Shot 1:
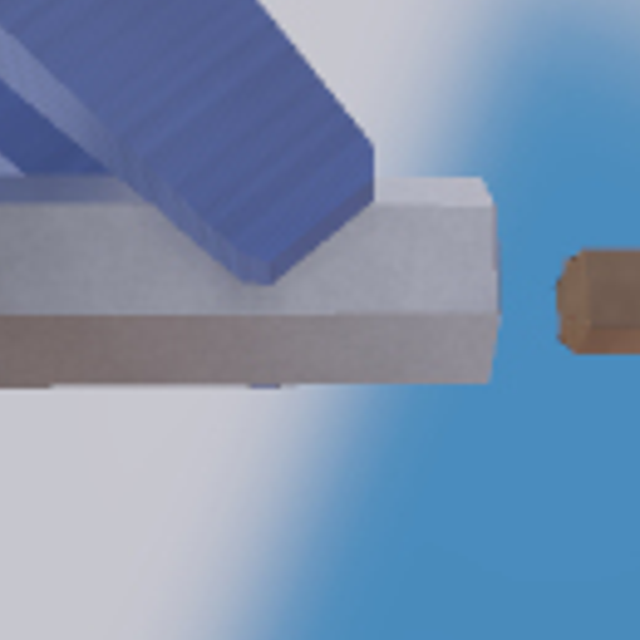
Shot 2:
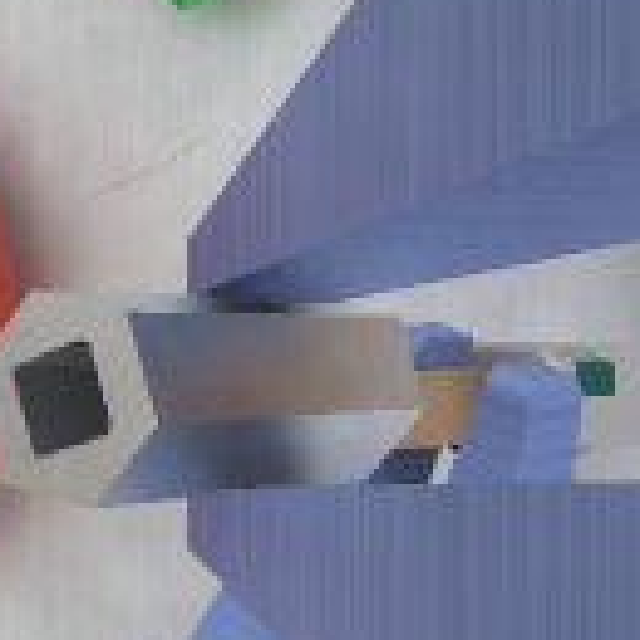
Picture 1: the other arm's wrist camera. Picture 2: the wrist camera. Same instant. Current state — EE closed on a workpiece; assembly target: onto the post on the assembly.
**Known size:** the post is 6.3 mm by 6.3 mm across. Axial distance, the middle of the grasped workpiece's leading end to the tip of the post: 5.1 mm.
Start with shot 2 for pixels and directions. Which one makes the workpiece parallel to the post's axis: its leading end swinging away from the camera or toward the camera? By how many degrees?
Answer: 0 degrees
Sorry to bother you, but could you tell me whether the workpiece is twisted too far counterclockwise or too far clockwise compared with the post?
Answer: Counterclockwise
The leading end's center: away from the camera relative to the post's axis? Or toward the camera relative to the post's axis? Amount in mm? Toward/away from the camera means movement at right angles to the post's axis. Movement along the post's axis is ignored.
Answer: toward, 2.8 mm
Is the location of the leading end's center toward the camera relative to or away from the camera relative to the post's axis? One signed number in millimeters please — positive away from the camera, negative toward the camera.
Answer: -2.8
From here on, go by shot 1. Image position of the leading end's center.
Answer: [486, 279]
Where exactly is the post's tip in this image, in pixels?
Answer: [561, 301]
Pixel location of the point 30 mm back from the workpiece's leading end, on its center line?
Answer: [73, 280]
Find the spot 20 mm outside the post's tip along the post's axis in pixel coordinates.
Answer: [286, 300]
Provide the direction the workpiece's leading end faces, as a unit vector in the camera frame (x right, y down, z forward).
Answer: [0.98, -0.01, 0.17]
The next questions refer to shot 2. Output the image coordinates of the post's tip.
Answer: [340, 412]
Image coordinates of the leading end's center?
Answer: [341, 388]
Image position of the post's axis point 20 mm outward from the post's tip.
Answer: [218, 420]
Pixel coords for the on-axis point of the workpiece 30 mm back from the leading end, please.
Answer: [140, 395]
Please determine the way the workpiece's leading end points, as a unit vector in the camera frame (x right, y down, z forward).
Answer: [0.64, -0.05, 0.77]
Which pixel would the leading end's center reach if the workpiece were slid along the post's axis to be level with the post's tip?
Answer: [370, 386]
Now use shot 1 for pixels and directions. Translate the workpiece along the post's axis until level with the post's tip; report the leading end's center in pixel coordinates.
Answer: [554, 279]
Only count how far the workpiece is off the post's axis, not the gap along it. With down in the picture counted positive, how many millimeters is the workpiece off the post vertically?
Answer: -1.6 mm
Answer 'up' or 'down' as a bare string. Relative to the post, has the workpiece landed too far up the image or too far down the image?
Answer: up
